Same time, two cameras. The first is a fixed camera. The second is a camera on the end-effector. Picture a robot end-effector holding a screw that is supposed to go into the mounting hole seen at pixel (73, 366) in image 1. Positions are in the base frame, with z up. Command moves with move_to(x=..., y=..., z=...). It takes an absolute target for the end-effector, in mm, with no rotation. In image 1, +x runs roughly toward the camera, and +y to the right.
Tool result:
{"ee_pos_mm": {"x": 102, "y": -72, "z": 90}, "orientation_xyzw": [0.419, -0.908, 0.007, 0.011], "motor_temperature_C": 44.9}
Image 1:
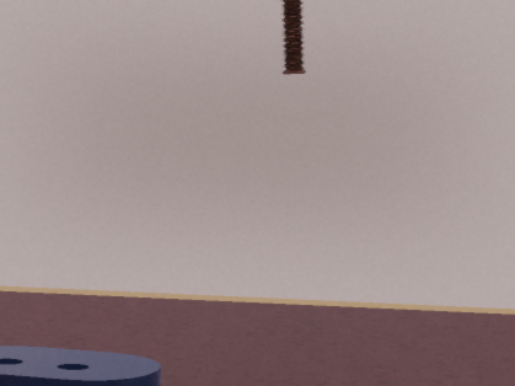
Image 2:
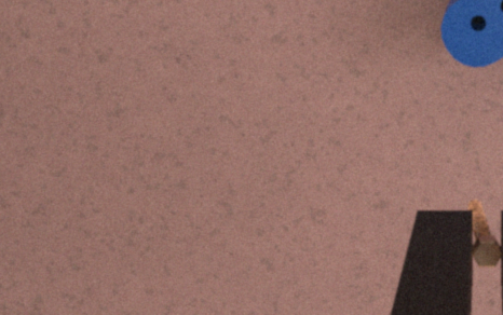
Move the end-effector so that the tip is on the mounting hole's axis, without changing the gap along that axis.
move_to(x=127, y=-95, z=90)
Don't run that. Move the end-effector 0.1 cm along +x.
move_to(x=103, y=-72, z=90)
